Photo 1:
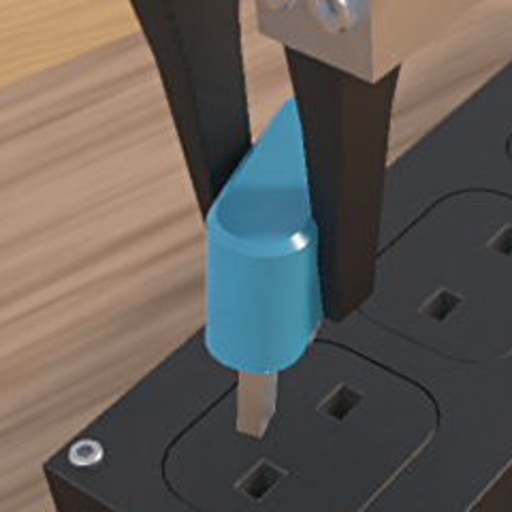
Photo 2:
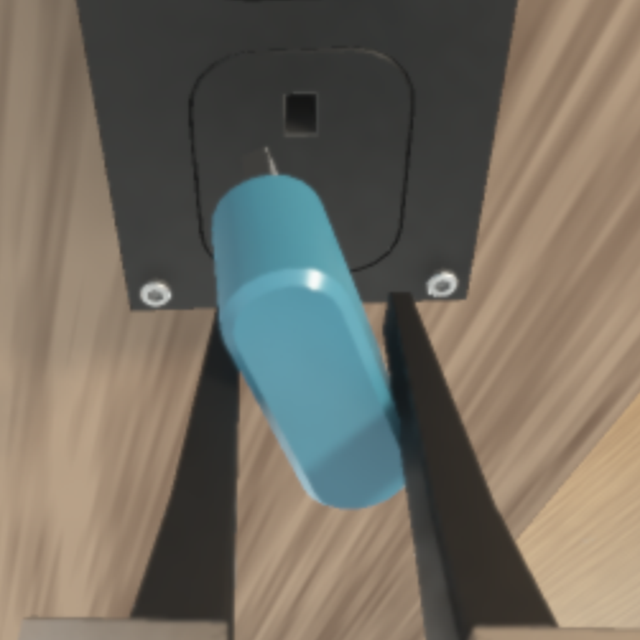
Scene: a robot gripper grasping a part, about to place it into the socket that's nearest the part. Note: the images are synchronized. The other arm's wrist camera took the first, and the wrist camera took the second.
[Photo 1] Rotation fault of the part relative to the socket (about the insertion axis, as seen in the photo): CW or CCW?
CCW
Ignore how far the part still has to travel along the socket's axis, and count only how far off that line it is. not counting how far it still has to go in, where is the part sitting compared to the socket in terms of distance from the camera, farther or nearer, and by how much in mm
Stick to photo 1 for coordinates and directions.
farther, 2 mm
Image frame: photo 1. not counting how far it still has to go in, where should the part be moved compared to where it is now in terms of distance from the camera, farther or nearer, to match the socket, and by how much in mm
nearer, 2 mm
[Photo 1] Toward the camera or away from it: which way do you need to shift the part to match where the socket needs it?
Toward
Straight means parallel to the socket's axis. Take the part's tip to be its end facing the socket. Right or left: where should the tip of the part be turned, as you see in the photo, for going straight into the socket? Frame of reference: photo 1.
right
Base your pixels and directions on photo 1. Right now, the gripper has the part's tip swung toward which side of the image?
Left
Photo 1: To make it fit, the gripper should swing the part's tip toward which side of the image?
Right
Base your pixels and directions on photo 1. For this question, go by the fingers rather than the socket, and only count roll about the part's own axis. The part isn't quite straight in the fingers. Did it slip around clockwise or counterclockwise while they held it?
It slipped around counterclockwise, 22 degrees.
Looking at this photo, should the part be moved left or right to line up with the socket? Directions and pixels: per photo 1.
It should be moved right.
